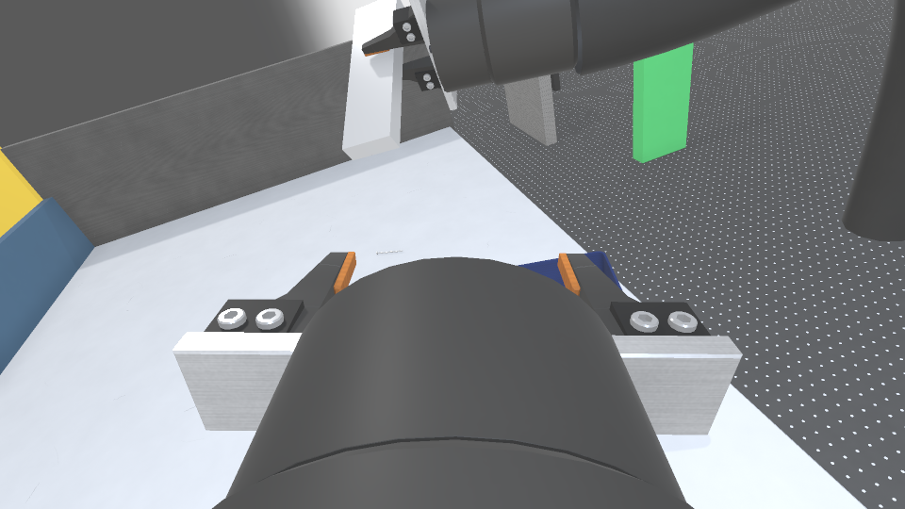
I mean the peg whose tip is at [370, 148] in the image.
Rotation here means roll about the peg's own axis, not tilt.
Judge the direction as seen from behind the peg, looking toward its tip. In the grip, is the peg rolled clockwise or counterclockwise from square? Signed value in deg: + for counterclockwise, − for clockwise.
-7

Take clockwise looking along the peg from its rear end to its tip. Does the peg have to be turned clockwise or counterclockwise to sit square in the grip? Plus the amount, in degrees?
counterclockwise, 7°
